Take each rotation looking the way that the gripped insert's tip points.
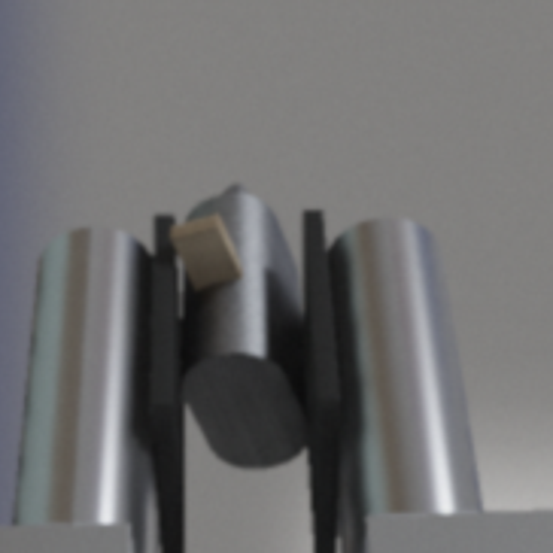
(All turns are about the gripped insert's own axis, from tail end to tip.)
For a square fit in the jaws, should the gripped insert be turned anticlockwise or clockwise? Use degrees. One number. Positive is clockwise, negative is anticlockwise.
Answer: 17
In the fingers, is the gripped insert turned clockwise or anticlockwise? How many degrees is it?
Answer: anticlockwise, 17°
